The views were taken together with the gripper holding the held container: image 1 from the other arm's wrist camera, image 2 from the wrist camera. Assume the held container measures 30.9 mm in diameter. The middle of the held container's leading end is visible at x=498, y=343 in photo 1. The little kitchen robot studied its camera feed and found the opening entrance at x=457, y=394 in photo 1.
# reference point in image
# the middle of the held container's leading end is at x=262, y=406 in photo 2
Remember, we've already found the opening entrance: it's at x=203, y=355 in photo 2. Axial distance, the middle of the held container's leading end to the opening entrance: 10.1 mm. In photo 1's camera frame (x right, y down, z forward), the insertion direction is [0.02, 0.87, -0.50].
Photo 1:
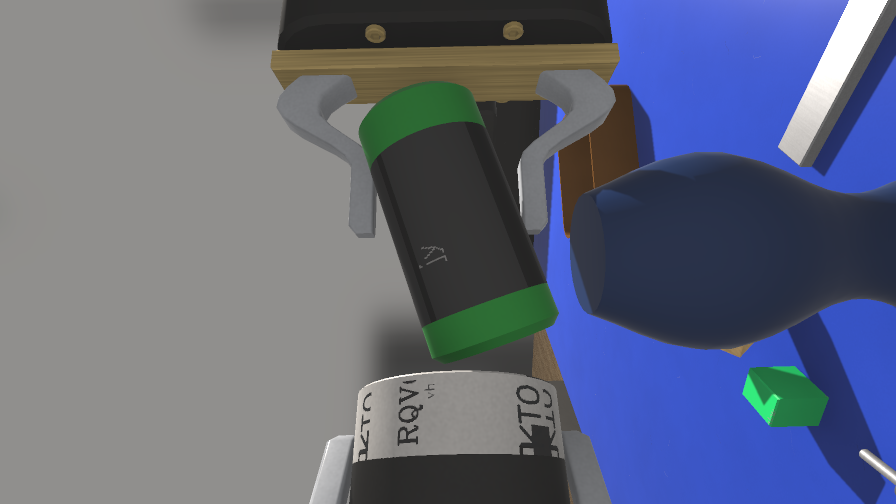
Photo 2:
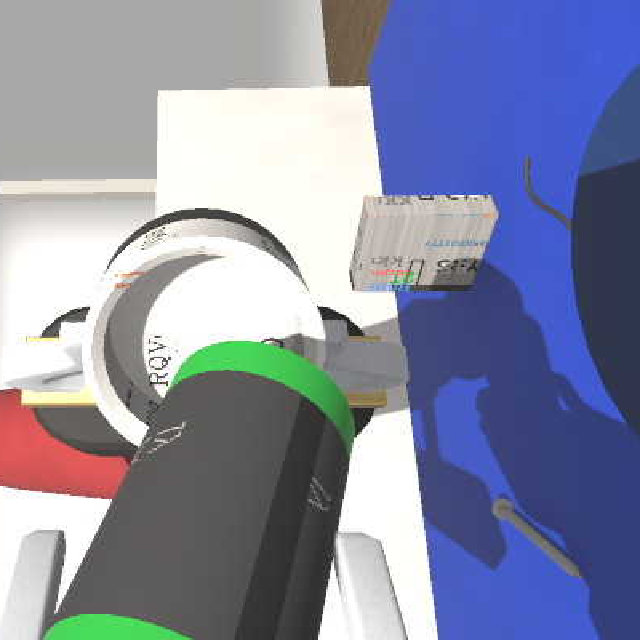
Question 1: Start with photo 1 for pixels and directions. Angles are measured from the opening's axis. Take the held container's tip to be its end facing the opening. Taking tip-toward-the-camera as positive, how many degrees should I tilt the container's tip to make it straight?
19 degrees

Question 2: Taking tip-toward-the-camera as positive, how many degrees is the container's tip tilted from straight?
-19 degrees

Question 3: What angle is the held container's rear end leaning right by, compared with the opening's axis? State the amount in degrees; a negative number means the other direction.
-17

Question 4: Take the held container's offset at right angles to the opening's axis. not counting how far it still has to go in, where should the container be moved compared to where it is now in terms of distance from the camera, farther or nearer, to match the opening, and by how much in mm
farther, 4.3 mm

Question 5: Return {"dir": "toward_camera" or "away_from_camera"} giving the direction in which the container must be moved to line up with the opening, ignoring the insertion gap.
{"dir": "away_from_camera"}

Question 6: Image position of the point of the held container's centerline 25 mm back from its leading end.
x=462, y=243

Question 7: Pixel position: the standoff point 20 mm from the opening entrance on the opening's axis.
x=455, y=311

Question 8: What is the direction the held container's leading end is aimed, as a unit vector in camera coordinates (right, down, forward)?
[0.33, 0.92, -0.20]

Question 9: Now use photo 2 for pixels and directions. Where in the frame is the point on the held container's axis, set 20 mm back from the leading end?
x=230, y=501

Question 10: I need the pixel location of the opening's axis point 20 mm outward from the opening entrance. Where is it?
x=205, y=408

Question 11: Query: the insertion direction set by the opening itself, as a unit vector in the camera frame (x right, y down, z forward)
[0.04, -0.22, 0.97]

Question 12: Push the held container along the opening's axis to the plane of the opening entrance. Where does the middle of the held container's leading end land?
x=257, y=380

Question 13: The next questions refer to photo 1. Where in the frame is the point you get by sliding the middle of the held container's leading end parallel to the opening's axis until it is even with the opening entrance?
x=501, y=388
